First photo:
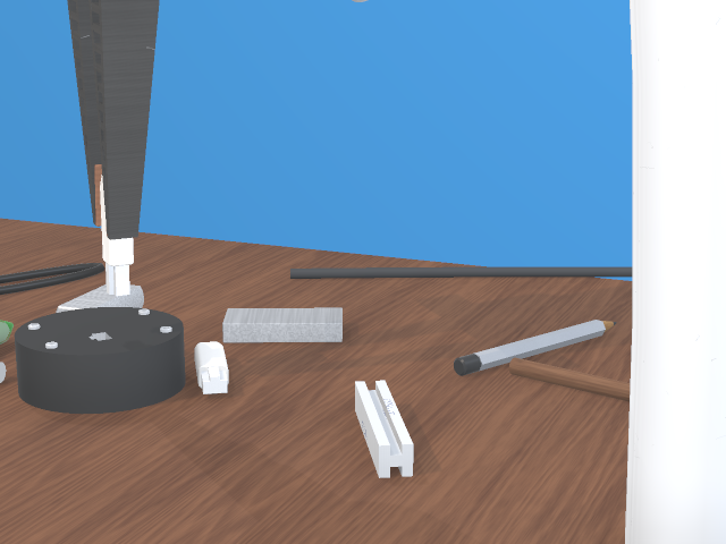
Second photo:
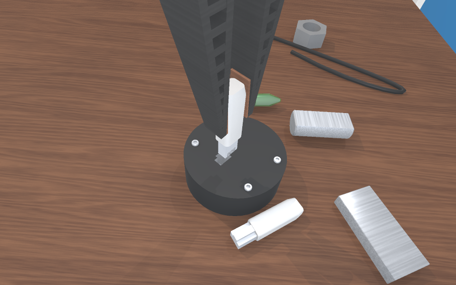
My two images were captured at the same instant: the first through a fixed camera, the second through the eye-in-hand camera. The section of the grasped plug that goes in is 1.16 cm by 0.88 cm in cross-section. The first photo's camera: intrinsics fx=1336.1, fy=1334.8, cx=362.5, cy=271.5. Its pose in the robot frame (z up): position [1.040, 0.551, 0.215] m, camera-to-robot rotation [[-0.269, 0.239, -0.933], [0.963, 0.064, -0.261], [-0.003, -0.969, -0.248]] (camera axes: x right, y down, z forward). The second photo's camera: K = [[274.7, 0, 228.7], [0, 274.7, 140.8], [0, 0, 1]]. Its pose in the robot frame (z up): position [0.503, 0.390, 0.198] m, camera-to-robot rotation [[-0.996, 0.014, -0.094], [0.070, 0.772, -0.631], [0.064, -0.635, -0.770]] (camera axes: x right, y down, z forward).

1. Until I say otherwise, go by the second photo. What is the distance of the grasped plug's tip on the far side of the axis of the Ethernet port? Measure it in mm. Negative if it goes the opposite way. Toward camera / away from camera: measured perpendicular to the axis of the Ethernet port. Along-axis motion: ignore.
-9
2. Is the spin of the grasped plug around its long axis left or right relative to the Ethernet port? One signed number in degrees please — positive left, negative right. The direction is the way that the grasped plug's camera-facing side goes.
0.0
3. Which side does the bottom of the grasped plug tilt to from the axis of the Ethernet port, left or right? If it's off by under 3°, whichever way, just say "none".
none
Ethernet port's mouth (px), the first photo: x=101, y=336
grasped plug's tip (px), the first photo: x=119, y=292
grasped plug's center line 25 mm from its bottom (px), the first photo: x=117, y=241
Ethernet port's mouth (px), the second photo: x=223, y=158
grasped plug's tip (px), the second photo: x=227, y=150
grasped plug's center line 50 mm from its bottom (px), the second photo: x=230, y=96
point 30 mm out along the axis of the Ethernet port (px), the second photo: x=225, y=132
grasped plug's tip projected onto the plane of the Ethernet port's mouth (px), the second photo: x=225, y=168
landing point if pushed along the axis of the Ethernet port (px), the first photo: x=121, y=337
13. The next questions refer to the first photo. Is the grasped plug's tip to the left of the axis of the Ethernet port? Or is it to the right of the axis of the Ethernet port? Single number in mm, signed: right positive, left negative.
9
